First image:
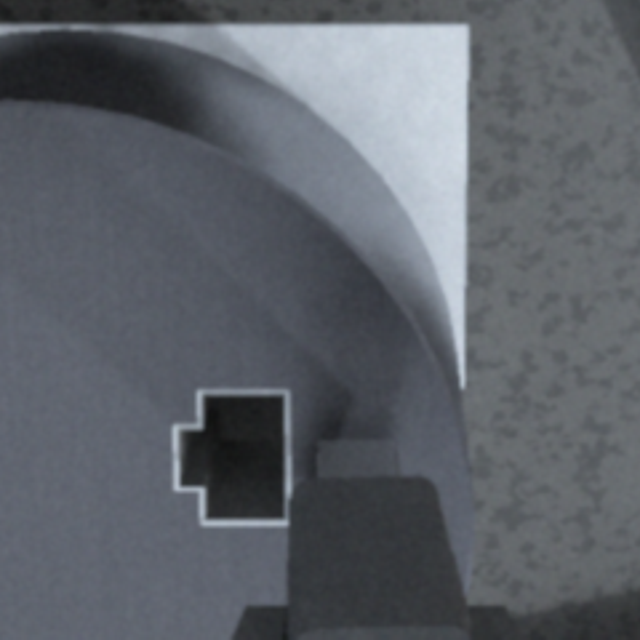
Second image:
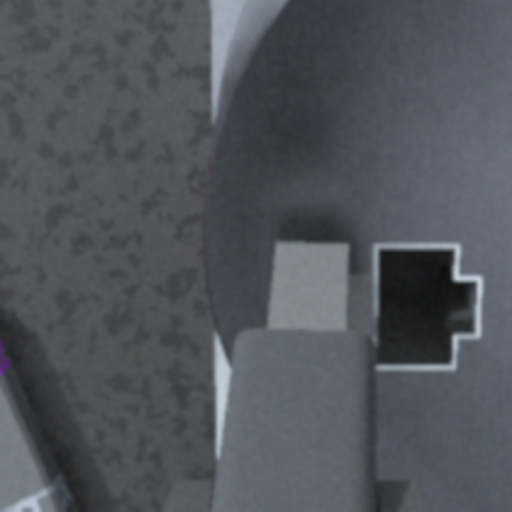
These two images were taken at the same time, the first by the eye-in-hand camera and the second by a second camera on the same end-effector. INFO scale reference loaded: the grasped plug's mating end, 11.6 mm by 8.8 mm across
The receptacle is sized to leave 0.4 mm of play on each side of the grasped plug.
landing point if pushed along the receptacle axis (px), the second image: (312, 279)
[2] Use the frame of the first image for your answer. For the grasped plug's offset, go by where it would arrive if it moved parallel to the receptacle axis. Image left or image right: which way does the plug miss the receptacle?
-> Image right
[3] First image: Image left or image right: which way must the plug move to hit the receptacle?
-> Image left
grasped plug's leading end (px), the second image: (312, 294)
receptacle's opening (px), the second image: (415, 307)
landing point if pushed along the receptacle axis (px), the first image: (357, 487)
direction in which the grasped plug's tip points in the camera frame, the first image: [-0.05, -0.05, 1.00]
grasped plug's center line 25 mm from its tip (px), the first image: (370, 632)
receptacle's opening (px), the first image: (244, 457)
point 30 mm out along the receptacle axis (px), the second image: (447, 493)
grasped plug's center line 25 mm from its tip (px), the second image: (299, 490)
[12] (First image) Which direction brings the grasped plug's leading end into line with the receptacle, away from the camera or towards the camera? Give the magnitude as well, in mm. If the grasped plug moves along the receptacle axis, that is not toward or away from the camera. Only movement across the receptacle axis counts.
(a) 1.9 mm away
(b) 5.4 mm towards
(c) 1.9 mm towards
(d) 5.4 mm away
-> c
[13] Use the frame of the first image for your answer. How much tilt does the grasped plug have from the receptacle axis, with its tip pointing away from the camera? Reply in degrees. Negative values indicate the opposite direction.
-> +10
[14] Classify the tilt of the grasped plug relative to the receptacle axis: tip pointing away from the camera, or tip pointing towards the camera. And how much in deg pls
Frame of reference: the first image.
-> away, 10°
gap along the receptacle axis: 2.9 mm
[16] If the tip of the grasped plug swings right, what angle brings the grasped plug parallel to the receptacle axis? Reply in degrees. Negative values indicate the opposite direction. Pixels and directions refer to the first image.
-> +2
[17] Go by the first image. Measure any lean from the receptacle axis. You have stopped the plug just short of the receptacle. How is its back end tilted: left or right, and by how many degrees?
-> Right, 2°
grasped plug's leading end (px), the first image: (357, 504)
